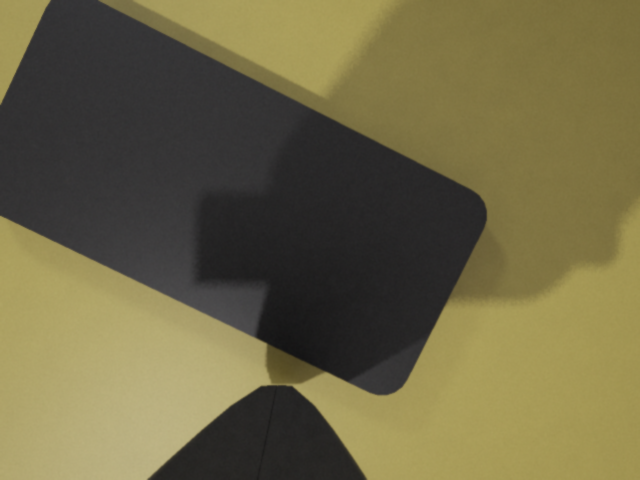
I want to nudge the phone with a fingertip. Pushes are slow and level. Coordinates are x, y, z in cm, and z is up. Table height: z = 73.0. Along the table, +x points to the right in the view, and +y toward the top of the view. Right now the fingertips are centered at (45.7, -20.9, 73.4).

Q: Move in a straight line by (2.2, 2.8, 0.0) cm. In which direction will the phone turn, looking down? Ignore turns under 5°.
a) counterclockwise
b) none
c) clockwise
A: a

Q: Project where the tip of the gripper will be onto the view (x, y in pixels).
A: (349, 299)

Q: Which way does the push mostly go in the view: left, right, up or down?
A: up

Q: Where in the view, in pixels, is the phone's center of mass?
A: (234, 200)
